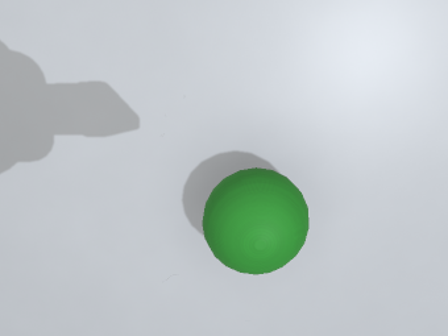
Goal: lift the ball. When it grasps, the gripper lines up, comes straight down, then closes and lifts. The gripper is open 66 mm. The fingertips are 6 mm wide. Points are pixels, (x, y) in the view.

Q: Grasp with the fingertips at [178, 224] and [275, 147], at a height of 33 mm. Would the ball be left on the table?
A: Yes
